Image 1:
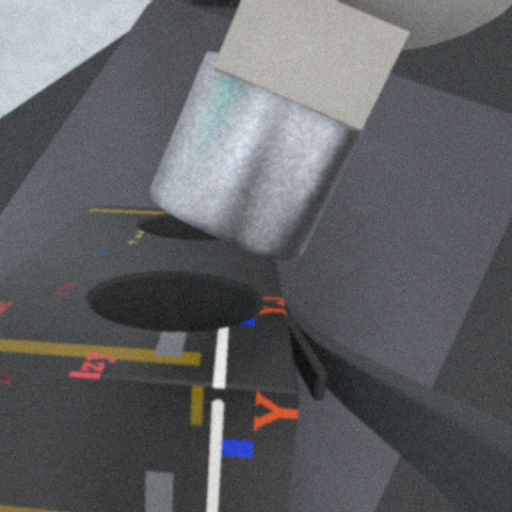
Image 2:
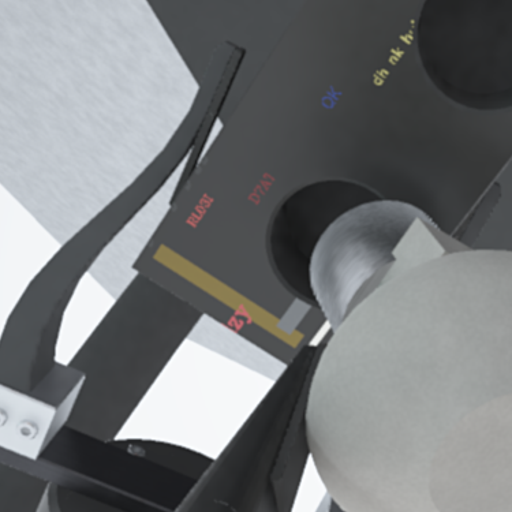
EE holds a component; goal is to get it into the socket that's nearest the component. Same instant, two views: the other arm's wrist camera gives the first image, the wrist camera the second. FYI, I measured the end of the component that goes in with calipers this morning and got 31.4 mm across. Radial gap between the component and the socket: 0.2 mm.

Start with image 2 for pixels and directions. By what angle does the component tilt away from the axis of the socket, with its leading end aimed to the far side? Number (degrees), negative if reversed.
-2
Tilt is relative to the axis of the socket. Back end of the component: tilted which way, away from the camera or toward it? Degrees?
Away from the camera, 2°
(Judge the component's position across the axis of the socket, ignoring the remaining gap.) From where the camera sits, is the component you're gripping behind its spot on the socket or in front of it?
In front
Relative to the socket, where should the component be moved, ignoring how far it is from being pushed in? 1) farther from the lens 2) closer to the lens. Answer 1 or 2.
1
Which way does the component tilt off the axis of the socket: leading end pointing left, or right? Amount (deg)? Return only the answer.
Left, 22°
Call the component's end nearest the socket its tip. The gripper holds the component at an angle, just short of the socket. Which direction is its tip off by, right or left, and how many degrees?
Left, 22 degrees
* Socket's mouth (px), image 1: (174, 297)
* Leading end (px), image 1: (222, 227)
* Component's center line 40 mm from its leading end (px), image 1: (316, 19)
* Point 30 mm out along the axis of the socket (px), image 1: (178, 136)
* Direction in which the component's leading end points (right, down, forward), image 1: [-0.38, 0.89, 0.26]
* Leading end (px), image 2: (377, 262)
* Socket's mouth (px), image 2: (336, 246)
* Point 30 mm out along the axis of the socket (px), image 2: (320, 291)
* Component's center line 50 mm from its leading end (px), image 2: (457, 383)
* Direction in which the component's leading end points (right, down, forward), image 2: [-0.37, -0.49, 0.79]
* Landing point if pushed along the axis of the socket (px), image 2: (380, 245)
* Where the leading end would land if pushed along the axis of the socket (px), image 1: (219, 288)
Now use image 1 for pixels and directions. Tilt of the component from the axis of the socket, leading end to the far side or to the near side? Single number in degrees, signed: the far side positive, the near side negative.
-5
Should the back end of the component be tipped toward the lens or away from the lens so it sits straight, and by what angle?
Toward the lens, 5°
